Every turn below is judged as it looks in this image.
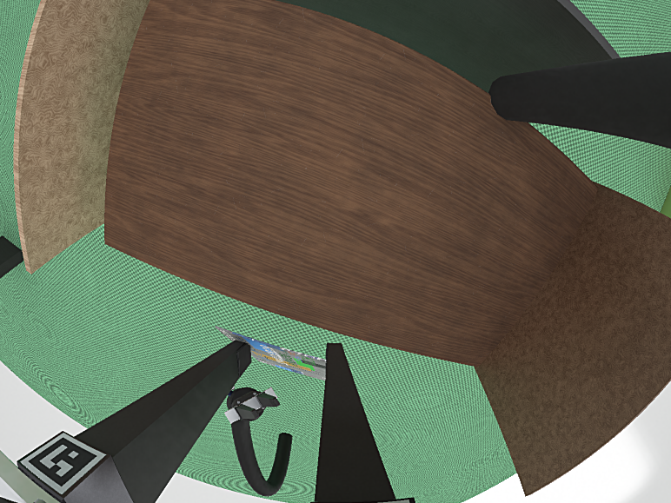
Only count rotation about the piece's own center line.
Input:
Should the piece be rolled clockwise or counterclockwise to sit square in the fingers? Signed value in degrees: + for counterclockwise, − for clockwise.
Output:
14
